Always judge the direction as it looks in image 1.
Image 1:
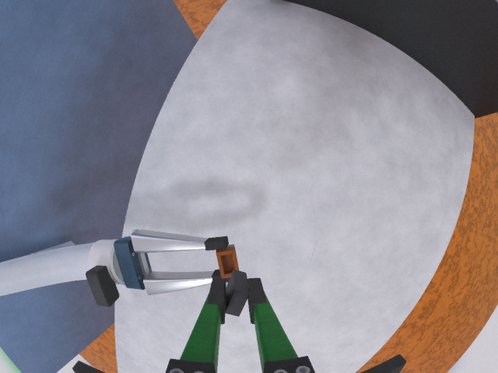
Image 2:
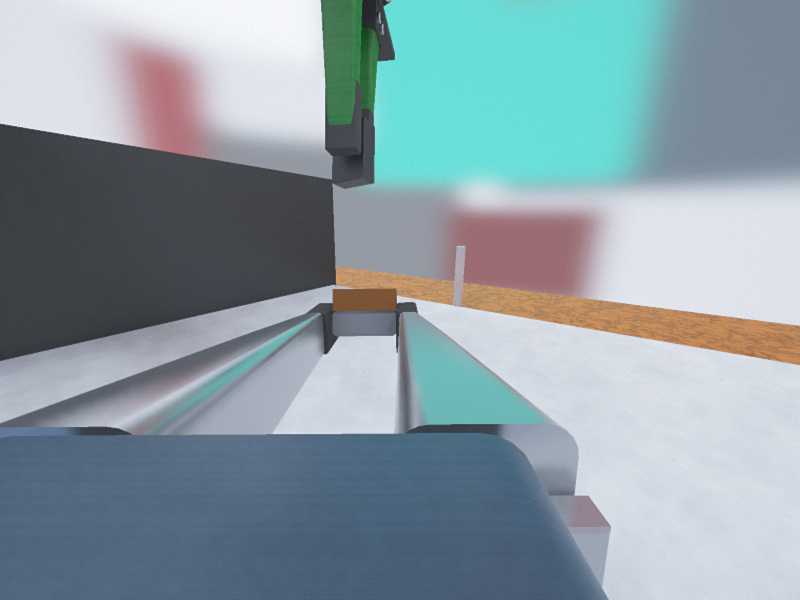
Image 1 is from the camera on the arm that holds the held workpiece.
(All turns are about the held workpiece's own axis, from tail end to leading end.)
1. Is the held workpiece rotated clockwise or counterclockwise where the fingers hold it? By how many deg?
20° clockwise
